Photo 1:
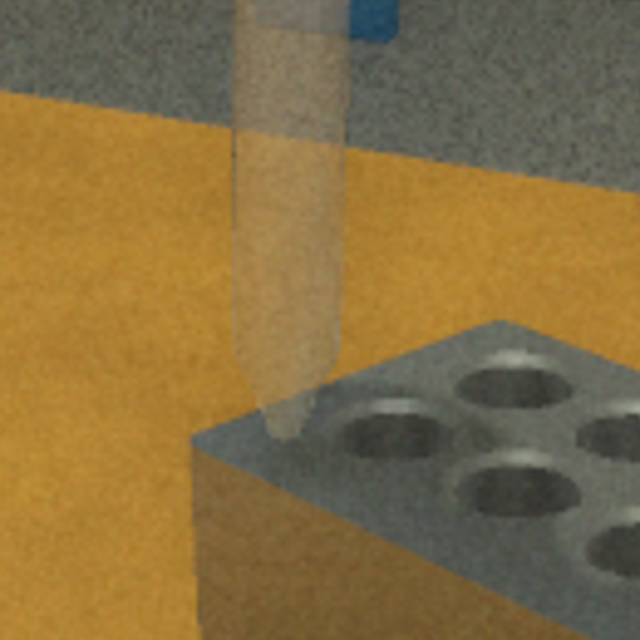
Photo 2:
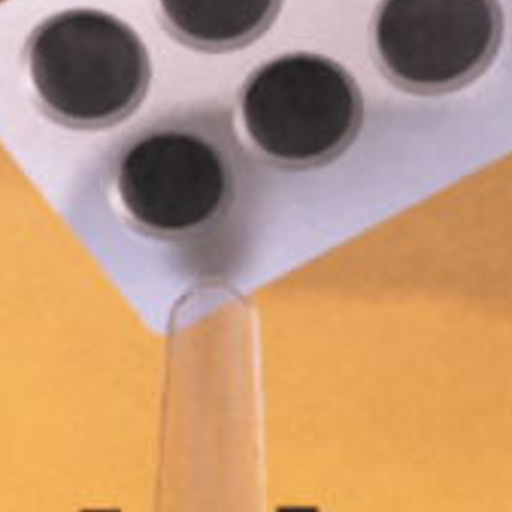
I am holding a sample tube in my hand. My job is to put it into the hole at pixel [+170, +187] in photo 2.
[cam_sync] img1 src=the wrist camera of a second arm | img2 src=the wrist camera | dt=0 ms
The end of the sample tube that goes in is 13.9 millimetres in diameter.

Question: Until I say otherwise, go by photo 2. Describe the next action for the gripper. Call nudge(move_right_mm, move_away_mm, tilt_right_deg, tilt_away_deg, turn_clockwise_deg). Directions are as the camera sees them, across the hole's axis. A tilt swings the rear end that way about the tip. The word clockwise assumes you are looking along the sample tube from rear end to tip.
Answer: nudge(-7.1, -15.8, 1, 2, 0)
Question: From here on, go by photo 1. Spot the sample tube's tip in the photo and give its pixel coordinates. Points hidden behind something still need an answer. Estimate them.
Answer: (284, 434)
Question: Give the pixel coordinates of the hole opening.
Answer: (394, 428)
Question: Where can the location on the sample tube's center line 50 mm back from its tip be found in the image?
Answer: (289, 57)
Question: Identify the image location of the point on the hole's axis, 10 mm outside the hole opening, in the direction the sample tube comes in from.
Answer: (394, 360)
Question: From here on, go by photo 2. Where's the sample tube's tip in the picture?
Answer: (213, 285)
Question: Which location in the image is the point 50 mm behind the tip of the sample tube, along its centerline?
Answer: (209, 475)
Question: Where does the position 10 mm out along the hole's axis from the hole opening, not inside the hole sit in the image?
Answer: (169, 217)
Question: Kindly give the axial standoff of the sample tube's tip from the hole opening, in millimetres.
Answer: 4 mm
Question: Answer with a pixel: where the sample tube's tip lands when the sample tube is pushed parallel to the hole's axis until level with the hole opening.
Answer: (213, 274)
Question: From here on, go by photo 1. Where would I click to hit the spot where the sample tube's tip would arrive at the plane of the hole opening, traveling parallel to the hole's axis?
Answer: (285, 459)
